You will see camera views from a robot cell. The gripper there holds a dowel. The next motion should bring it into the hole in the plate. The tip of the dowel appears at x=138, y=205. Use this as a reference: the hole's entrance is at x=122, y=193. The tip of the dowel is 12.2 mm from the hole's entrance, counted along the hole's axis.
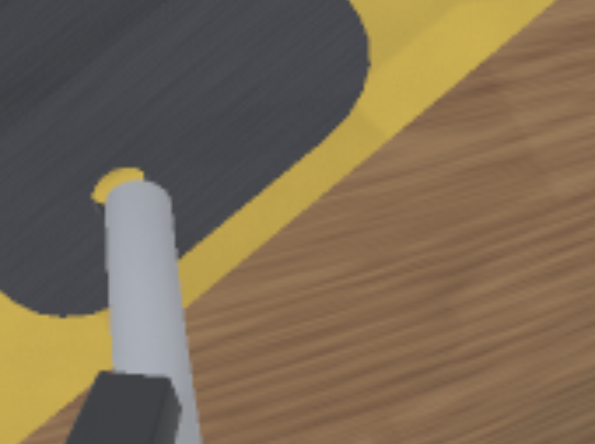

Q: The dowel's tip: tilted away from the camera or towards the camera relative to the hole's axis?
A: Away

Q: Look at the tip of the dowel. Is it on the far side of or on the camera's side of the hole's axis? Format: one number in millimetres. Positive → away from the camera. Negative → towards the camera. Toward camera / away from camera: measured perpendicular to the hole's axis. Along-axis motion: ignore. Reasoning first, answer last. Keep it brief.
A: Tip at x=138, y=205, hole at x=122, y=193
Gap along the axis ≈ 12.2 mm
Pushed straight in, it lands at x=112, y=159
Its miss has a component of 35.1 px towards the camera
Scale that way ≈ 4.92 px/mm
Offset = 35.1 / 4.92 = 7.1 mm
Final answer: -7.1
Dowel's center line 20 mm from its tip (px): x=145, y=304
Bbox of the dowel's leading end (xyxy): [105, 180, 171, 230]
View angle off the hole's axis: 41°
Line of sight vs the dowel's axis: 42°
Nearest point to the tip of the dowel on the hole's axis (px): x=148, y=240
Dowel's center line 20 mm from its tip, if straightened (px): x=188, y=292
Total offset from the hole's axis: 7.2 mm
